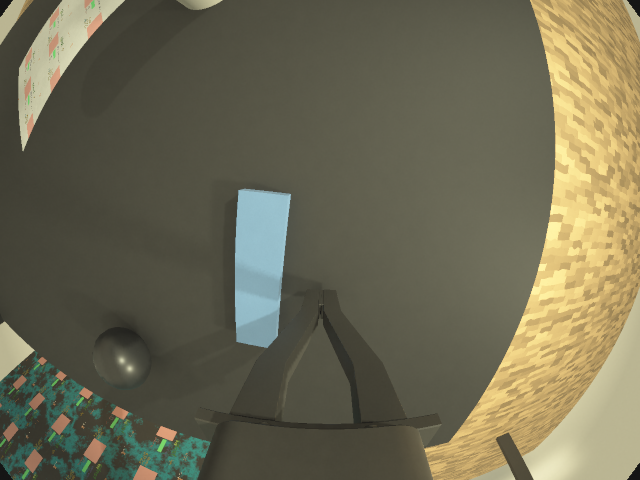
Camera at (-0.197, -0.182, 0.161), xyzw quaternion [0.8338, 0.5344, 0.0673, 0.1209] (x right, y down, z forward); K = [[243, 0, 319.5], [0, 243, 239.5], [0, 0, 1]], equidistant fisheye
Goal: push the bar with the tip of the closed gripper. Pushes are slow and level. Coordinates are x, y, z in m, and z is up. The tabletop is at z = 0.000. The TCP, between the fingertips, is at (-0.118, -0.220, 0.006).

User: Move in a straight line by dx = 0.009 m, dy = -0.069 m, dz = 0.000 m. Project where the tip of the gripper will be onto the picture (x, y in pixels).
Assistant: (249, 333)

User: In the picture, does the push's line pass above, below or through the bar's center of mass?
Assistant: Below it

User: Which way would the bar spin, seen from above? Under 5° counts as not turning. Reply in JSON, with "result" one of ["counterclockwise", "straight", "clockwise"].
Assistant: {"result": "clockwise"}

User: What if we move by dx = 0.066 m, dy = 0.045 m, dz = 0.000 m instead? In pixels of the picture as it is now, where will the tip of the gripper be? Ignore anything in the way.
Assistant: (403, 337)

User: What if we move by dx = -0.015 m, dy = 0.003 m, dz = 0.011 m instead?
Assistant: (315, 285)

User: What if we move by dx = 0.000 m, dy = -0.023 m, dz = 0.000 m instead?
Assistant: (293, 307)
